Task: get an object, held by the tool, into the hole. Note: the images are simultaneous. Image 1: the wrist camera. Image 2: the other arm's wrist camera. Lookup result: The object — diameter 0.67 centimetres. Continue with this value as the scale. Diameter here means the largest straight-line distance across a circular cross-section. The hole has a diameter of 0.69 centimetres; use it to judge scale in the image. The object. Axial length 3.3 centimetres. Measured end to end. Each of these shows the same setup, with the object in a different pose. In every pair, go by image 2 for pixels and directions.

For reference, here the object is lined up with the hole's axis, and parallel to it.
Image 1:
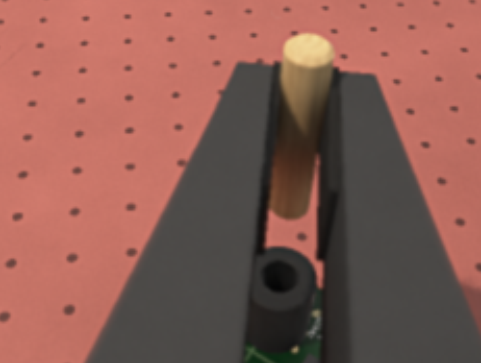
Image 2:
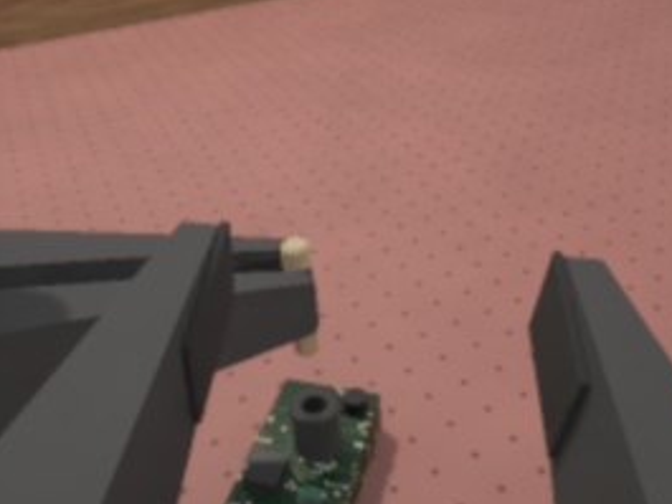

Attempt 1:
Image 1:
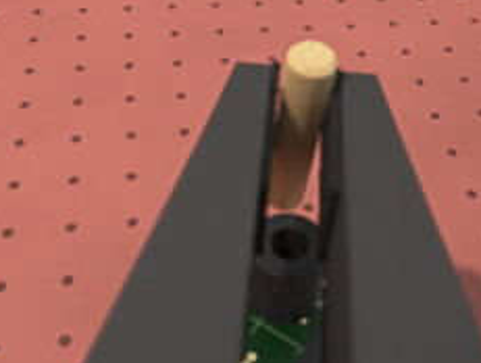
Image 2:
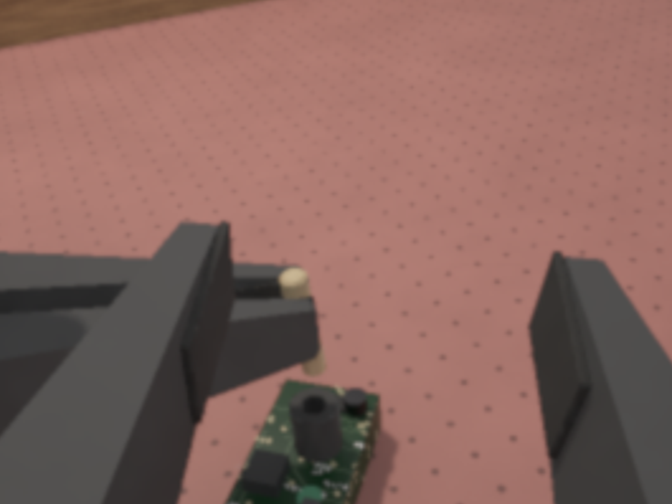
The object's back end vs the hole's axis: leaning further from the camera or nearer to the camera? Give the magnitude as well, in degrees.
3° nearer
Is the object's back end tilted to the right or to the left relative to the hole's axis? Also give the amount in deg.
5° left
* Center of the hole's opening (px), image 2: (313, 404)
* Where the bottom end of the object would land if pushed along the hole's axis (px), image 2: (318, 398)
